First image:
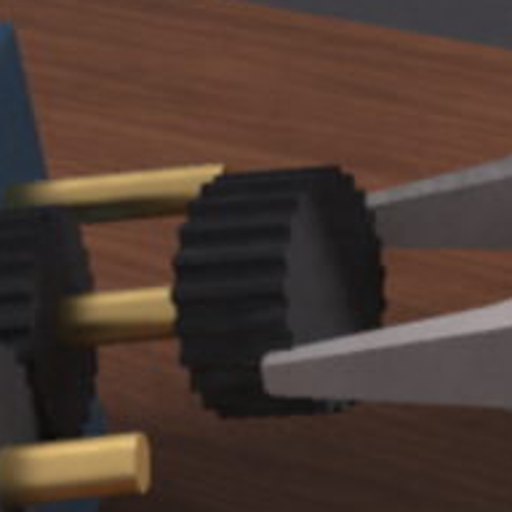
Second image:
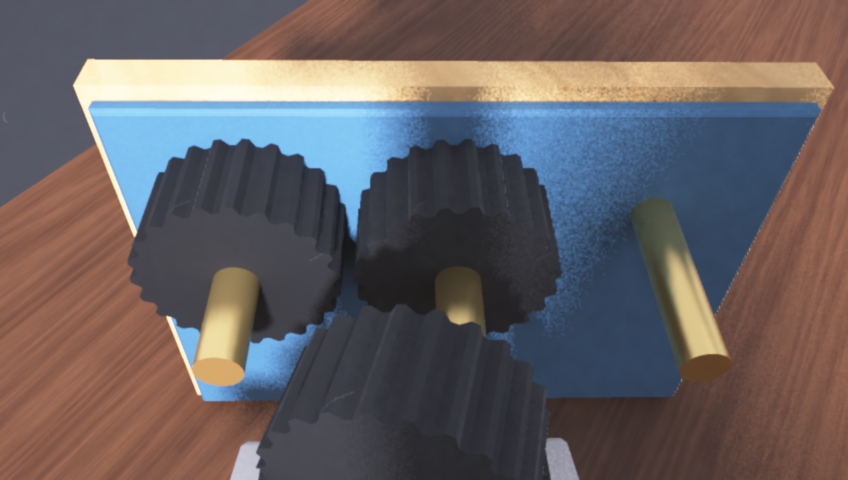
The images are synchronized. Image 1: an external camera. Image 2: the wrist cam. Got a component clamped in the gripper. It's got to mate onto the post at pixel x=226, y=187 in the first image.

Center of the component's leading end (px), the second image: [421, 395]
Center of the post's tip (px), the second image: [705, 368]
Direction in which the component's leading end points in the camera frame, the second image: [0.22, -0.63, 0.75]
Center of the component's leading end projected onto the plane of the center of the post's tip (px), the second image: [420, 348]
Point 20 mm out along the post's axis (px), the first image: [355, 174]
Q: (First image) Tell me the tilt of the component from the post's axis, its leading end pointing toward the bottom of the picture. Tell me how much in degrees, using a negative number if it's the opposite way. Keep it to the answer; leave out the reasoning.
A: -1
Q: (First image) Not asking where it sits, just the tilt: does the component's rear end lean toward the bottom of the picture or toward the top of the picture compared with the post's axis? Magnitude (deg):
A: 1 degree down
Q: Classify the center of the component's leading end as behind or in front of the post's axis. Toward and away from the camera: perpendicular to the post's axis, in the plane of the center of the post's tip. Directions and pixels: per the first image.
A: In front
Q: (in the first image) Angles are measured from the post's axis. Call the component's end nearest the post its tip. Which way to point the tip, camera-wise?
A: Toward the camera.
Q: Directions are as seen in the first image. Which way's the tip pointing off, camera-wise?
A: Away from the camera.
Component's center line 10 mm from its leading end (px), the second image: [403, 459]
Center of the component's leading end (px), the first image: [230, 295]
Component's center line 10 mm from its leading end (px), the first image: [297, 290]
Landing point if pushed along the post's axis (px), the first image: [174, 301]
